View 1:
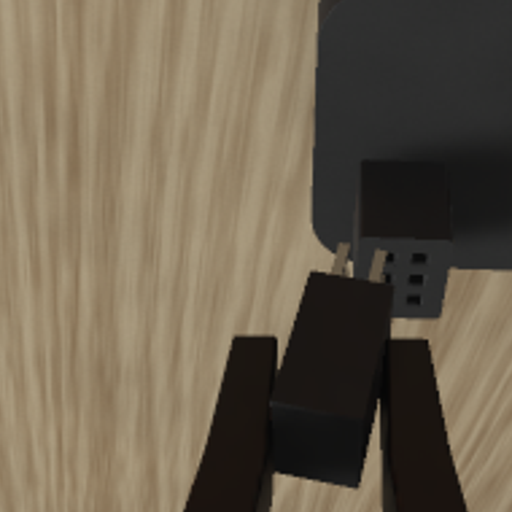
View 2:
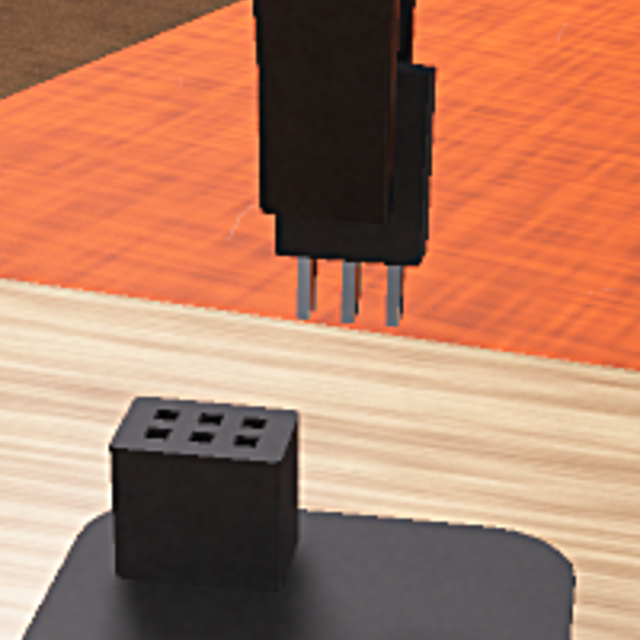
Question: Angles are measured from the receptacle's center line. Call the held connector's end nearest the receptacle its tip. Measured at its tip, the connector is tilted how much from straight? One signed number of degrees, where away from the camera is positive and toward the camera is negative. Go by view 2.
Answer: -11°

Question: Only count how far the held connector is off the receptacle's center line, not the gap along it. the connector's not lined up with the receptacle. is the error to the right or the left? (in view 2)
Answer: to the right

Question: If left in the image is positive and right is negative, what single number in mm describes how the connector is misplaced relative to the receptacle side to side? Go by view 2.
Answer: -16.5 mm

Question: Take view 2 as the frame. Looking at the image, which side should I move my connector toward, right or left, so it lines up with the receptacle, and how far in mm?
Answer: Left, 16.5 mm

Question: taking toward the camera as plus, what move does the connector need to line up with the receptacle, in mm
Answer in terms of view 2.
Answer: +4.5 mm

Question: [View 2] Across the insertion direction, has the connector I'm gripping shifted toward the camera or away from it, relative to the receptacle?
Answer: It has shifted away from the camera.

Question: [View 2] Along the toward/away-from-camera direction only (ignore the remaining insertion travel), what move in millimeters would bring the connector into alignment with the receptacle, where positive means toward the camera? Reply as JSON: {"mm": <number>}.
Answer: {"mm": 4.5}
